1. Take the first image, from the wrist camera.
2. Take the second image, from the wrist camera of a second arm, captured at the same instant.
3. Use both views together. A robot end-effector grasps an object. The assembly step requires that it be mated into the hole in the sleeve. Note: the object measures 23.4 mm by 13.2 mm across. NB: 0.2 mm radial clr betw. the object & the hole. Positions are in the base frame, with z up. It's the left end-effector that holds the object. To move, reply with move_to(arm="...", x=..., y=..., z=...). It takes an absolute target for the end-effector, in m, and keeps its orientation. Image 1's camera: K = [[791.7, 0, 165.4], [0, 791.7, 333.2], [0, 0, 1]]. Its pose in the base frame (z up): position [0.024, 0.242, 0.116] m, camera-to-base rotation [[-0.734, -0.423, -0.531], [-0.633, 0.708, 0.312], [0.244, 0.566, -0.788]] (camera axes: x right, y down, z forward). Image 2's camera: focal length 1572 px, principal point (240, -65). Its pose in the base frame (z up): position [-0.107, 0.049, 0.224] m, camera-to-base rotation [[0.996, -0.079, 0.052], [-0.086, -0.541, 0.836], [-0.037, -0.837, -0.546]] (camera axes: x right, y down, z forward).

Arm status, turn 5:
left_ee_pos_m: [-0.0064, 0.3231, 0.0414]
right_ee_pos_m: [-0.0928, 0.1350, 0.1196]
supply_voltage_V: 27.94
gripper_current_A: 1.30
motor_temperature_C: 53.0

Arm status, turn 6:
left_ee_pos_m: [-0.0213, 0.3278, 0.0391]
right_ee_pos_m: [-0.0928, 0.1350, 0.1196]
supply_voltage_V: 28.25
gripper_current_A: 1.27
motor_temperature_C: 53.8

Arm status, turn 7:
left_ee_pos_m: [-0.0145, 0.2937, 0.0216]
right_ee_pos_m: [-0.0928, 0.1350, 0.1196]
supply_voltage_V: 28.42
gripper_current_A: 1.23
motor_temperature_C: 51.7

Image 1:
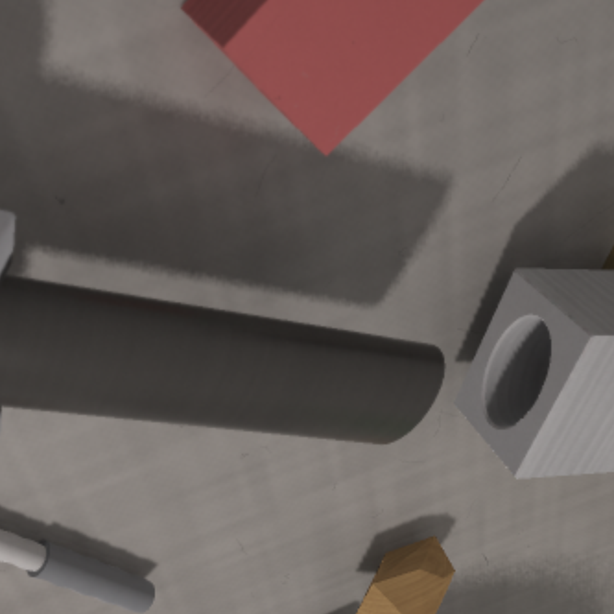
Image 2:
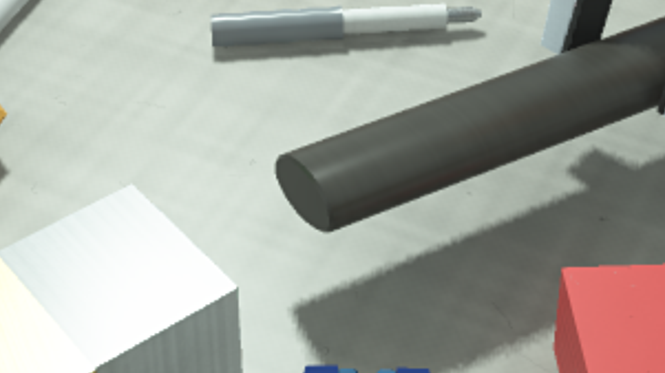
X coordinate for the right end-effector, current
-0.0928 m
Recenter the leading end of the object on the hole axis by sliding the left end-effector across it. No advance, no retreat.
move_to(arm="left", x=-0.0143, y=0.2934, z=0.0166)
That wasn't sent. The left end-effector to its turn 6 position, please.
move_to(arm="left", x=-0.0213, y=0.3278, z=0.0391)
